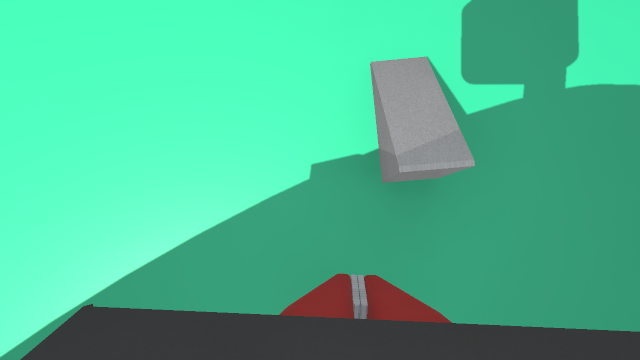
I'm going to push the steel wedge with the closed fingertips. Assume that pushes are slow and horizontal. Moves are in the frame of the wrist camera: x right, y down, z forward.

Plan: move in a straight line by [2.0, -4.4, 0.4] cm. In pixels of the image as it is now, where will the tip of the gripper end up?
[408, 164]

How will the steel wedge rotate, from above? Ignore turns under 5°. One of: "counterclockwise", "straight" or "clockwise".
straight

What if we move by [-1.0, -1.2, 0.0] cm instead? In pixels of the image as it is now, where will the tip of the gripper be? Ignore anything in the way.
[328, 251]

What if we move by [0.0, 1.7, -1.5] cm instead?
[361, 351]
